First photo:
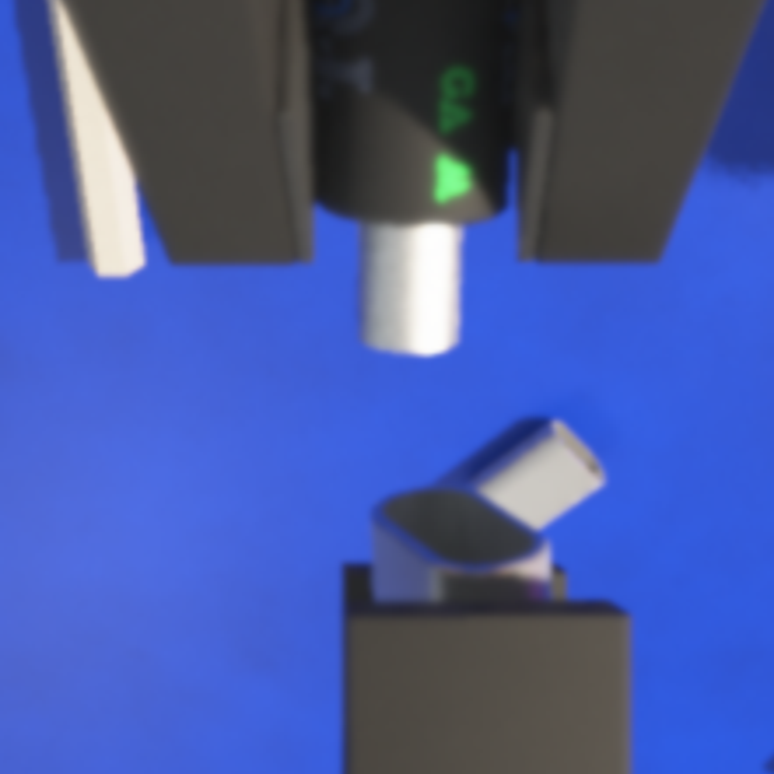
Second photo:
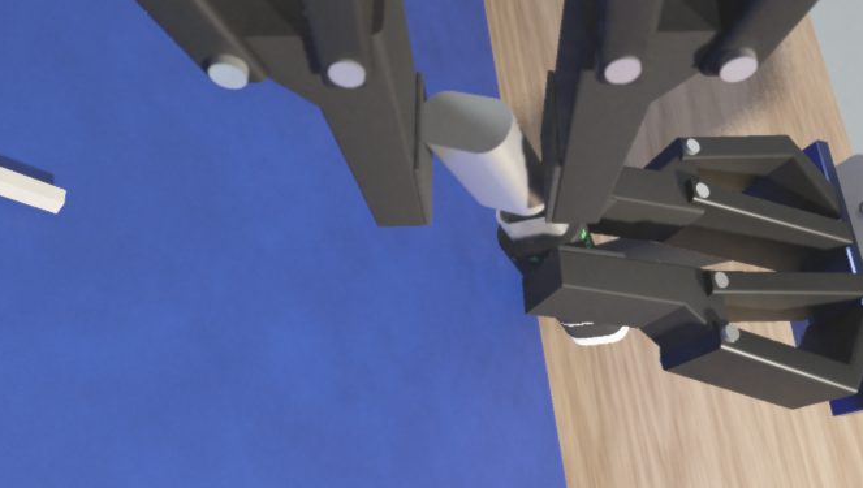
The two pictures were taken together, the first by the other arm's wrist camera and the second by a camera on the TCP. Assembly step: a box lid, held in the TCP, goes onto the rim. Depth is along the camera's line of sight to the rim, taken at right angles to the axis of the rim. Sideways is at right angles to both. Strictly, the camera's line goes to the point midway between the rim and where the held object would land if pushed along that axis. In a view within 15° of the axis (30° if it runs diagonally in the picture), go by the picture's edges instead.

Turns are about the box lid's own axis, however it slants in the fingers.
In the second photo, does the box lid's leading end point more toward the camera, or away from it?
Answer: Away

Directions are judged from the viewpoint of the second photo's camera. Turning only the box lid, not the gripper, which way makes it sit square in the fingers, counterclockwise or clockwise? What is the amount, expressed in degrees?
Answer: 23.7° counterclockwise

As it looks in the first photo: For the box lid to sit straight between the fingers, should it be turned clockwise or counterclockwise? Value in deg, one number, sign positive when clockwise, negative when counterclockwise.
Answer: 23.7

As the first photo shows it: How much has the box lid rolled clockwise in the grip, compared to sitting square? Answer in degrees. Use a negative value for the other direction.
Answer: -23.7

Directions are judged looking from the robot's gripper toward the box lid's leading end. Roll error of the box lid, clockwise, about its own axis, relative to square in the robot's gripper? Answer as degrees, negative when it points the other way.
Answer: 23.7
